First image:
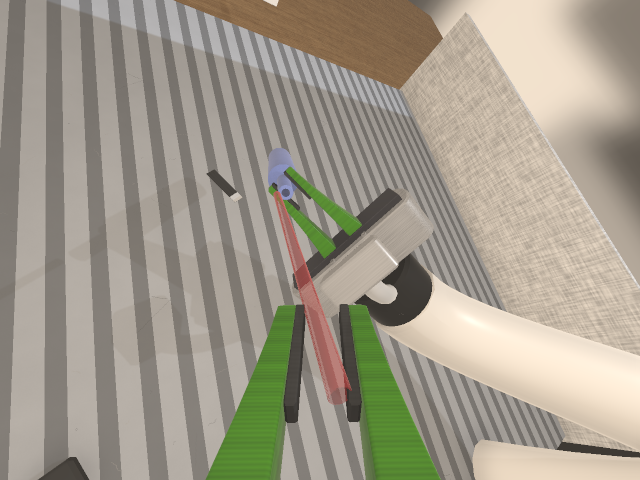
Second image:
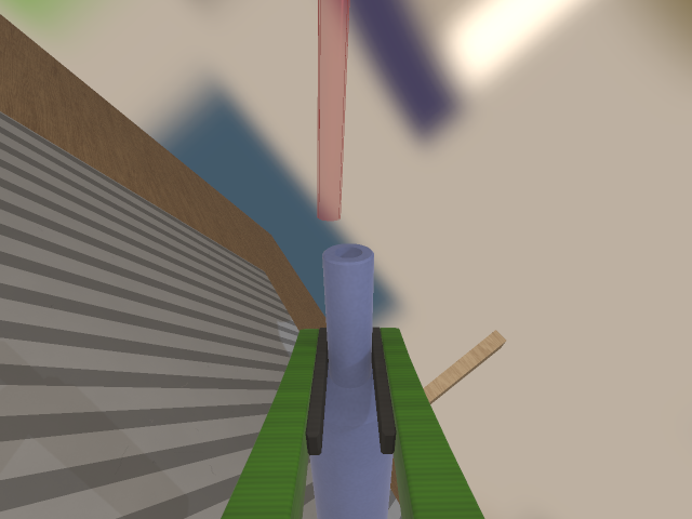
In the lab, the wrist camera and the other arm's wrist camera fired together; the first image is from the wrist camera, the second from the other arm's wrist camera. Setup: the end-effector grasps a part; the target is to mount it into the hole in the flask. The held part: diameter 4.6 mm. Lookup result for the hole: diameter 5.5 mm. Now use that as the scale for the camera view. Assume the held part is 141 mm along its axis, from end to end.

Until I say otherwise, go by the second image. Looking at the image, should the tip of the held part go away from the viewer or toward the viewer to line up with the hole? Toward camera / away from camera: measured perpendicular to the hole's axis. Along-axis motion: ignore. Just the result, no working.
toward
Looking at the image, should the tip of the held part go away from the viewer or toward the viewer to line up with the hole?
toward
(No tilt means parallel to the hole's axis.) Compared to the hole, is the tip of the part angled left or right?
Left.
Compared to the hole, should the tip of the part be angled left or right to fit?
Right.
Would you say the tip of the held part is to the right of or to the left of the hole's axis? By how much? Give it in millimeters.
4 mm left
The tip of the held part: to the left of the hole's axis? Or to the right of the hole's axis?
left
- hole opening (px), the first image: (285, 192)
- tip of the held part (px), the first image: (277, 194)
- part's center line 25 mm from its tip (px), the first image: (280, 206)
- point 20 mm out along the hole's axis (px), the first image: (287, 202)
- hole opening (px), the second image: (348, 252)
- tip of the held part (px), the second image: (328, 217)
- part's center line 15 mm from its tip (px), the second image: (330, 133)
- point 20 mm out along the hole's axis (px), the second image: (346, 138)
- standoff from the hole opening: 6 mm
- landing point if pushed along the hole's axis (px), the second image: (330, 244)
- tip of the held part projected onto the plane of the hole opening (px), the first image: (276, 192)
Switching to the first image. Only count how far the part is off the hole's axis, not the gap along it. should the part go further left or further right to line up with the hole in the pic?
further right
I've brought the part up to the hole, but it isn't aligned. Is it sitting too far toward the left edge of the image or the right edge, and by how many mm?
The left edge, 6 mm
